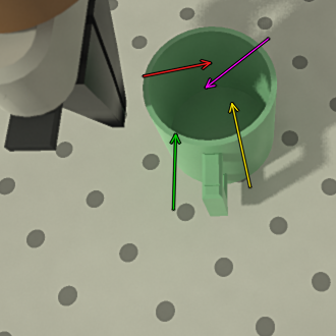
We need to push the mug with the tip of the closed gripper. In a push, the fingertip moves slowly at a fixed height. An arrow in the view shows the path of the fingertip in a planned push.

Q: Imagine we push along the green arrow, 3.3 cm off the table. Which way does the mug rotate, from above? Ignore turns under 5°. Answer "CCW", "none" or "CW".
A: CW

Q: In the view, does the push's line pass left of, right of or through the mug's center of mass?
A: Left of it

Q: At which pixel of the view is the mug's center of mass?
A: [216, 122]

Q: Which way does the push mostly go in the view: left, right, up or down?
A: up
